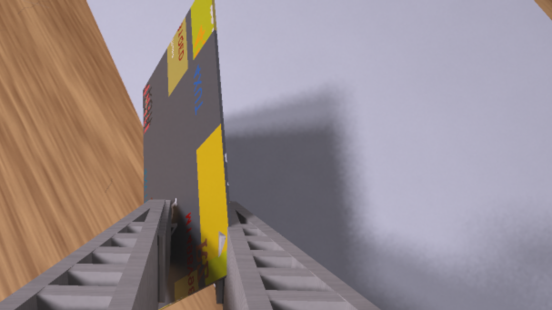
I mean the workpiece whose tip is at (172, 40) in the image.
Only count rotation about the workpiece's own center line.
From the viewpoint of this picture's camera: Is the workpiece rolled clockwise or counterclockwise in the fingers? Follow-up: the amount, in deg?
25° clockwise
